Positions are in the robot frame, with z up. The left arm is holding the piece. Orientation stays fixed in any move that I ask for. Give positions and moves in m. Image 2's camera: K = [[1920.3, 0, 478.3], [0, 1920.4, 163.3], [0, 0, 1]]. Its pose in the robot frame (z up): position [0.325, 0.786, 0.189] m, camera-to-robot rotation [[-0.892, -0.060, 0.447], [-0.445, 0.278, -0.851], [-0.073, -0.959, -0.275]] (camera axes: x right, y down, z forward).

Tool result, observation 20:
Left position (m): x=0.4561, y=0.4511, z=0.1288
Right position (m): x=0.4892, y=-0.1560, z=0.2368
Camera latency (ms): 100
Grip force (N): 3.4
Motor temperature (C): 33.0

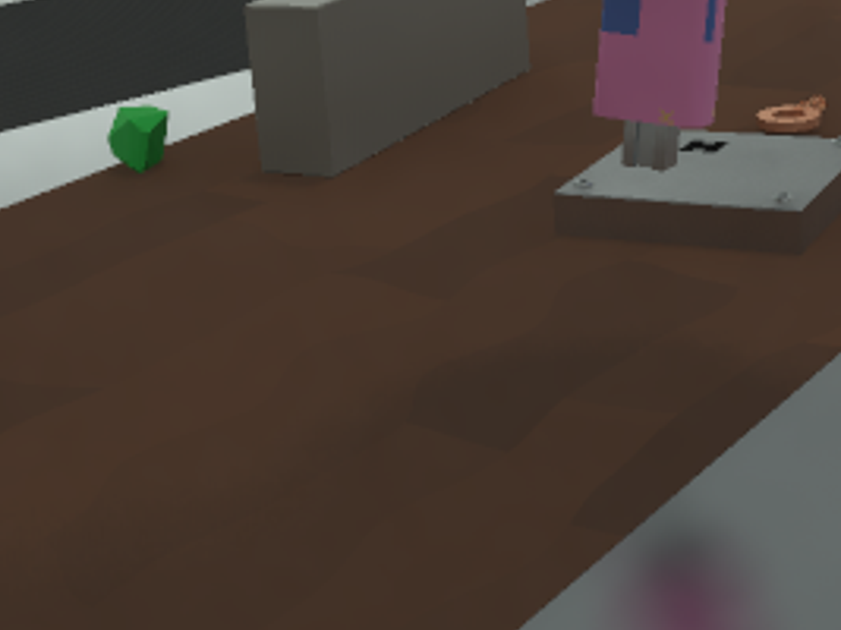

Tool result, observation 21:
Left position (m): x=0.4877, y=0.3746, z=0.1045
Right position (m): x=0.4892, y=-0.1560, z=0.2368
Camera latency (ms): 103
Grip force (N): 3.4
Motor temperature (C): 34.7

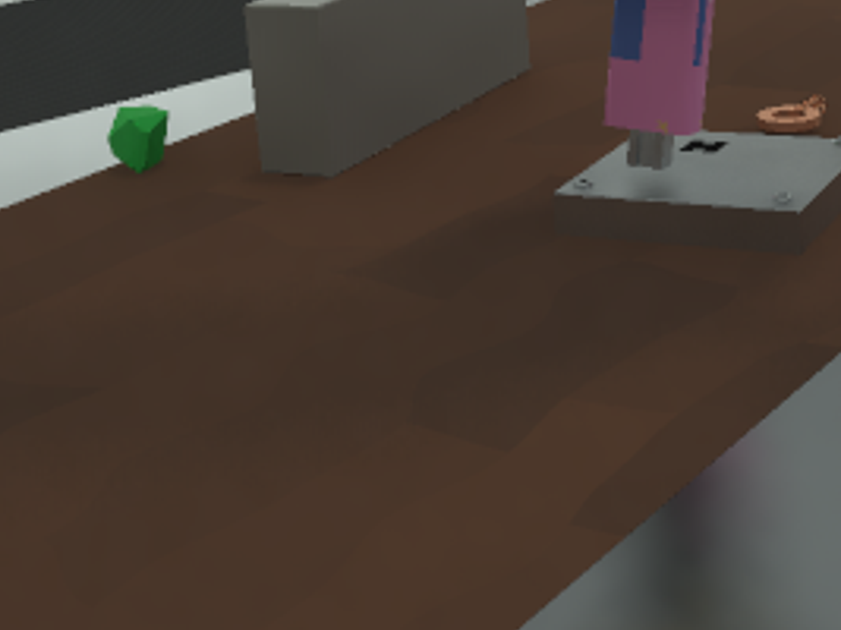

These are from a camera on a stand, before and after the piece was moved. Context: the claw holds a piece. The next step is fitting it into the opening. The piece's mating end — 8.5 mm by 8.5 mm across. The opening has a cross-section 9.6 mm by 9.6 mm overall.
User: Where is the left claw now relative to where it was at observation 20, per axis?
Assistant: x=0.0316, y=-0.0765, z=-0.0243
